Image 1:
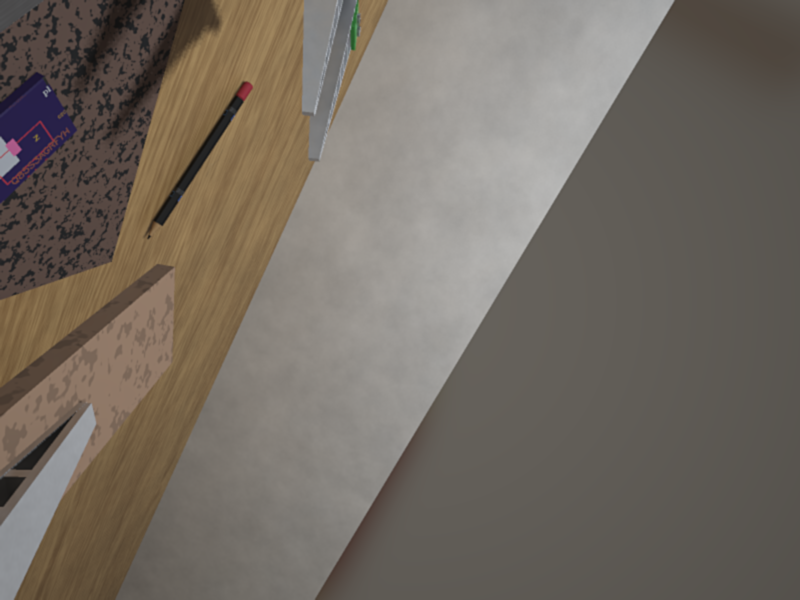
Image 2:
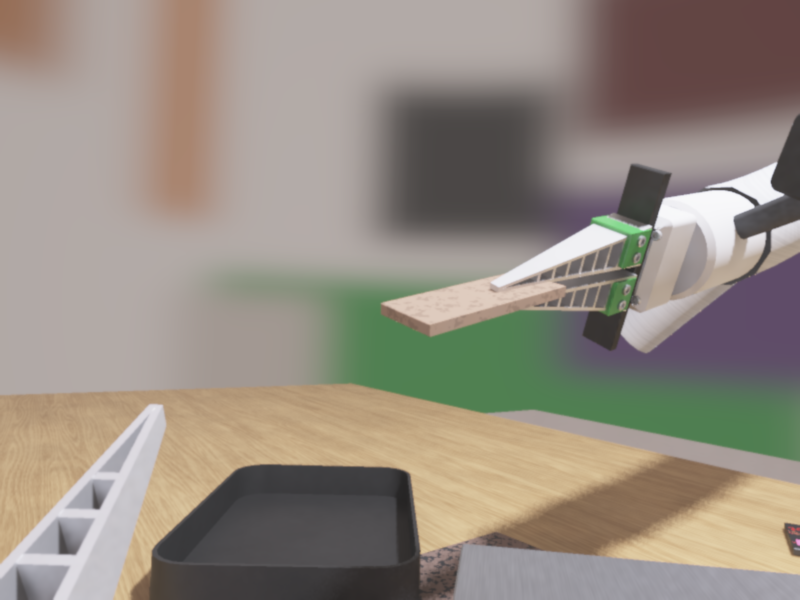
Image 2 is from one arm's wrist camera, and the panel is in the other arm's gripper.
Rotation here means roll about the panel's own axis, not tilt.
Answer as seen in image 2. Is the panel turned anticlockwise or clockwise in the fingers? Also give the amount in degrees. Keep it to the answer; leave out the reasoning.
Anticlockwise, 9 deg
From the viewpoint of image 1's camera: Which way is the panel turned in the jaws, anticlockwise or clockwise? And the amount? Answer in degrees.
Clockwise, 9 deg
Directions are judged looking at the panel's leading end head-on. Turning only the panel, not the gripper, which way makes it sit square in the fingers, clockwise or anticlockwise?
Clockwise
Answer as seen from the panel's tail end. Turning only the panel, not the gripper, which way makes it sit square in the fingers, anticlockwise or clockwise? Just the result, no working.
Anticlockwise
